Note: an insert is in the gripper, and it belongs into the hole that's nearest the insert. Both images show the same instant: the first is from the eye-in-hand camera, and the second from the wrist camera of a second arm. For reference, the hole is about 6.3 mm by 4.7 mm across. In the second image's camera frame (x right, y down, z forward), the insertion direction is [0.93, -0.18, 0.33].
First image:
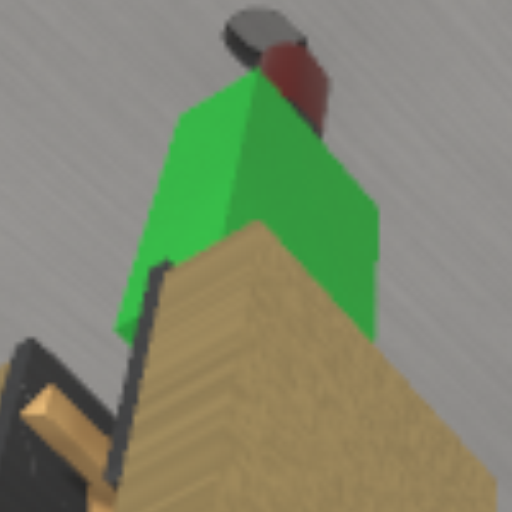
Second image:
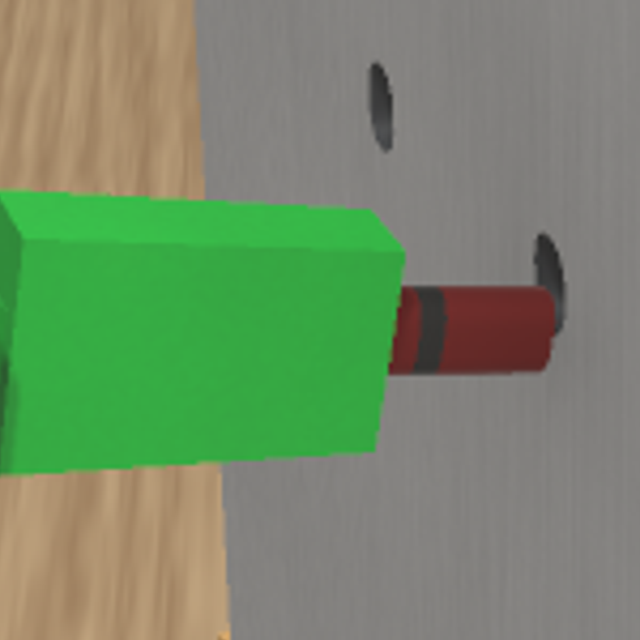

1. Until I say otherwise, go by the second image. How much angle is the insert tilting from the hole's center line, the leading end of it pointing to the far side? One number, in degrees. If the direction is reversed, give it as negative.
4
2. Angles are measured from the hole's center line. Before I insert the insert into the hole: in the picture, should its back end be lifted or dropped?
Dropped
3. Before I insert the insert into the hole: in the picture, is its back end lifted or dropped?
Lifted
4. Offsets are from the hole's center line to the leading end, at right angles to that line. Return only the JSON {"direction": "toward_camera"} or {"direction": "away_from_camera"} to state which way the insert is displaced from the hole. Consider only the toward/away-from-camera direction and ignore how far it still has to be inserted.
{"direction": "away_from_camera"}
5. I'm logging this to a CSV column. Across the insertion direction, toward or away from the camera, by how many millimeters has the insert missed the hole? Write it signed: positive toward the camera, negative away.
-1.3
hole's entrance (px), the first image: (266, 42)
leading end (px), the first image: (294, 73)
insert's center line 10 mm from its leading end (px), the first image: (282, 149)
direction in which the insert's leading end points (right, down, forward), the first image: [0.00, -0.64, 0.77]
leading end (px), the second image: (541, 329)
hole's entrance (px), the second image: (549, 283)
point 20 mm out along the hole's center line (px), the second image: (252, 339)
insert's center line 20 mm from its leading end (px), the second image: (245, 331)
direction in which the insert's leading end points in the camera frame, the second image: [0.92, 0.00, 0.38]
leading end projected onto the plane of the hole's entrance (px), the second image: (550, 328)
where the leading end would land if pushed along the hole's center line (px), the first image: (294, 67)
